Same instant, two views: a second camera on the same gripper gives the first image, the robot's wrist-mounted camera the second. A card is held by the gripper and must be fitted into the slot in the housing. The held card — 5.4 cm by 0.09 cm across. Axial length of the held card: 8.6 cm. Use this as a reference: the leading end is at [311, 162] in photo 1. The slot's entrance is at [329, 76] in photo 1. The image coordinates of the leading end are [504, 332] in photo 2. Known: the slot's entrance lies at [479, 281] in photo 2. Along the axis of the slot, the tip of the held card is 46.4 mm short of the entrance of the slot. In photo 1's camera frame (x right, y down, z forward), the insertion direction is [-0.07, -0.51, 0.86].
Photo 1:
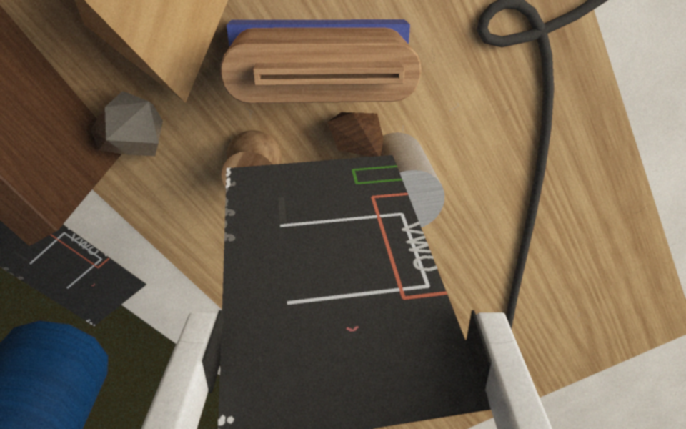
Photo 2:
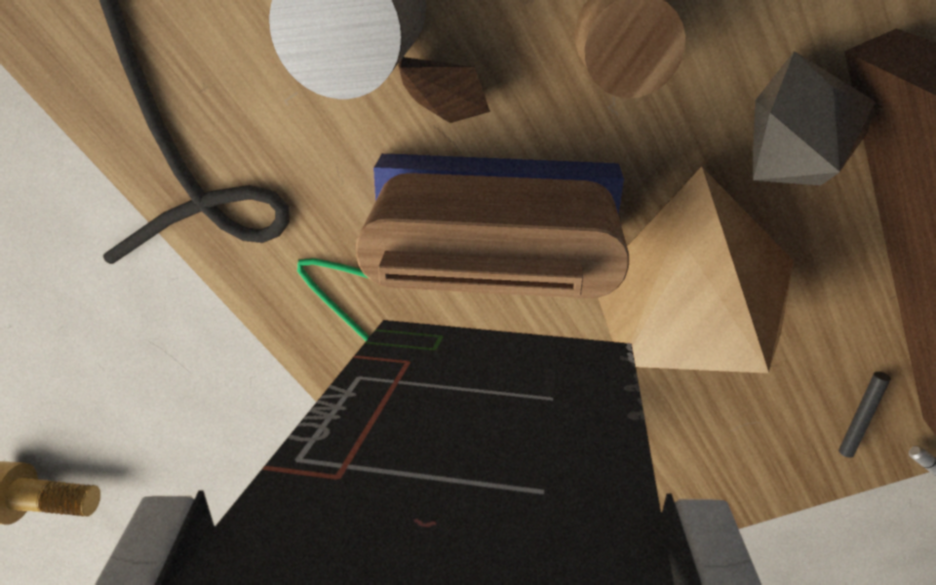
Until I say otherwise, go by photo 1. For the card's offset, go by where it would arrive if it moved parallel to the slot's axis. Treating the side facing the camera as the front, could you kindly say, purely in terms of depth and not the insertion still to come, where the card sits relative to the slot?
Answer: Behind it

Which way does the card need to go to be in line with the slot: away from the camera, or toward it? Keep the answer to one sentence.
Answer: It needs to go toward the camera.

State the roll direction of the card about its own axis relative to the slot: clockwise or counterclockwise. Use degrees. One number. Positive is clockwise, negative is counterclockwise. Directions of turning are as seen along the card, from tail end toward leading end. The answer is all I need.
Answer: -1

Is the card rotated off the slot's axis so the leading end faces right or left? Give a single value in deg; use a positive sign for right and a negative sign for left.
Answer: -5

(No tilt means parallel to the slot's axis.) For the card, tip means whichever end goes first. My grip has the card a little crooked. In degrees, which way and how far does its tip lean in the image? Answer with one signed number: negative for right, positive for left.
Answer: 5°

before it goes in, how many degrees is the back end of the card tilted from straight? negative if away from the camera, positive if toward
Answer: -13°

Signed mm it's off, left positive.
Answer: 8.8 mm
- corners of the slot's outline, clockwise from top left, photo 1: [260, 75], [397, 73], [397, 78], [261, 79]
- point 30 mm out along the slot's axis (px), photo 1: [333, 100]
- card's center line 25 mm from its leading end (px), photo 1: [321, 214]
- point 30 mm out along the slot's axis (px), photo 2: [471, 342]
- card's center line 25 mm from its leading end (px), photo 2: [487, 385]
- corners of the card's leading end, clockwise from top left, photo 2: [389, 319], [625, 342], [624, 346], [389, 323]
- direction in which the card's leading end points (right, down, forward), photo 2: [0.16, -0.32, 0.93]
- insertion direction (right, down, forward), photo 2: [0.07, -0.52, 0.85]
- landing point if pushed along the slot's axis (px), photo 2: [509, 235]
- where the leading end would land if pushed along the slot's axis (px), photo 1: [310, 114]
